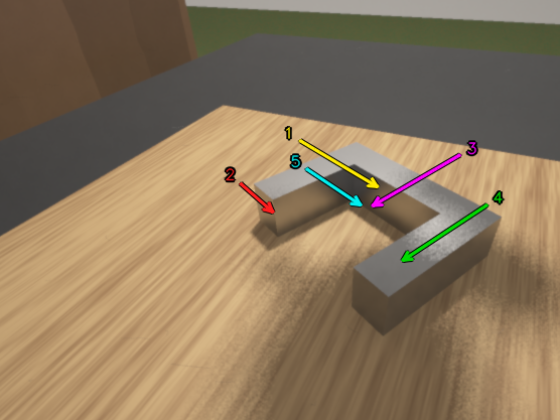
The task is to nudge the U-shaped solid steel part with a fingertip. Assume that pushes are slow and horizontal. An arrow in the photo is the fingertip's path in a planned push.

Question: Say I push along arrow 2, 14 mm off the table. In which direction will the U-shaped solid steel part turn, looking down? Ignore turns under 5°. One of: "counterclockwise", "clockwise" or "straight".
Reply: counterclockwise
